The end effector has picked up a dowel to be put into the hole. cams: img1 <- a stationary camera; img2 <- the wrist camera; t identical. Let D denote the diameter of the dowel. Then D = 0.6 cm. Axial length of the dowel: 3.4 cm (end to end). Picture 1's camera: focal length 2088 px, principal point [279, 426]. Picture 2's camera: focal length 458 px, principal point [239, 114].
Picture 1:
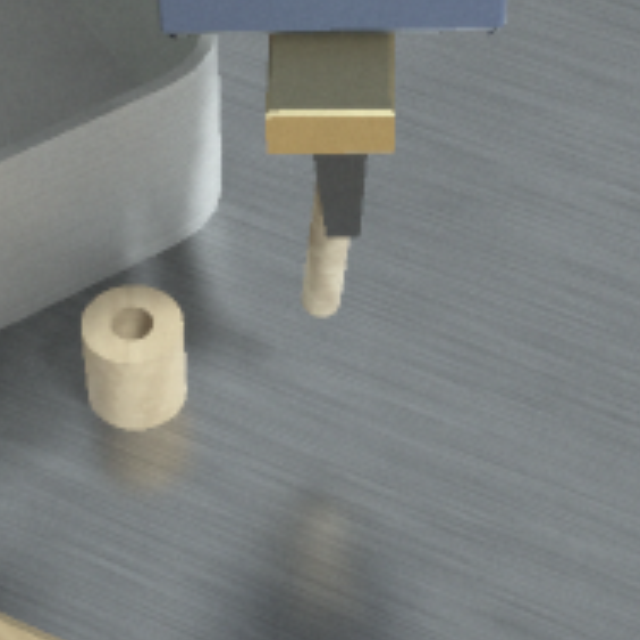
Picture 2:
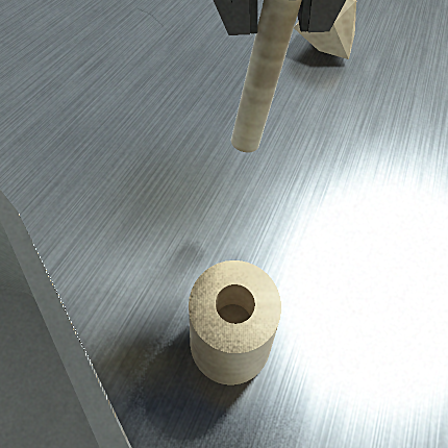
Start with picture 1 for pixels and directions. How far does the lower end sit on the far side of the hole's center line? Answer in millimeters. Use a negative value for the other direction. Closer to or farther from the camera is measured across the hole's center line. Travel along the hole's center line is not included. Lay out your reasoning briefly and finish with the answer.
Picture 1: lower end at [320, 300], hole at [132, 323]
Picture 2: lower end at [245, 142], hole at [235, 303]
Let g be the gap along the axis, d the offset away from picture 1's camera, and s the offset to the right in picture 1
s ≈ 29.8 mm
In picture 1 it looks 1.2 mm out along the axis: 0.65 g + 0.76 d - 0.05 s = 1.2
In picture 2 it looks -2.1 mm across the axis (right is positive): -0.98 d - 0.2 s = -2.1
Solving: g = 8.7 mm, d = -3.9 mm
Answer: -3.9
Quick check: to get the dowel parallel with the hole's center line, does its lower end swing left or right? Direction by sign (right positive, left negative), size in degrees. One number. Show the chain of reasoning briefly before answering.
Lower end at [320, 300]
10 mm back along its center line: [325, 263]
If it were straight, that would be at [321, 257]
The difference has a component of 3.5 px right
At about 6.59 px/mm, that's 3.5 / 6.59 = 0.5 mm
Its upper end leans asin(0.5 / 10) = 3° that way, so its lower end points left
Answer: +3
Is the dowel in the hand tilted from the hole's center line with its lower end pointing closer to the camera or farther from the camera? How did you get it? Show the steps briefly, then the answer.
If it were straight, the dowel would be seen about 41° from end-on
It's seen about 34° from end-on
Its upper end leans 41 - 34 = 7° closer to the camera, so its lower end points farther from the camera
Answer: farther
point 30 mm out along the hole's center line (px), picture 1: [121, 191]
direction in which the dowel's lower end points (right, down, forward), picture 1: [-0.06, 0.51, 0.86]
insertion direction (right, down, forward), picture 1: [0.00, 0.61, 0.79]
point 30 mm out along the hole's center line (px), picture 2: [247, 205]
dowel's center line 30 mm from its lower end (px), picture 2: [278, 14]
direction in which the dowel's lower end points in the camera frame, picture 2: [-0.18, 0.75, 0.64]
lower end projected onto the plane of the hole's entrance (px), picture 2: [242, 169]
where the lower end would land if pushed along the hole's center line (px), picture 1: [319, 338]
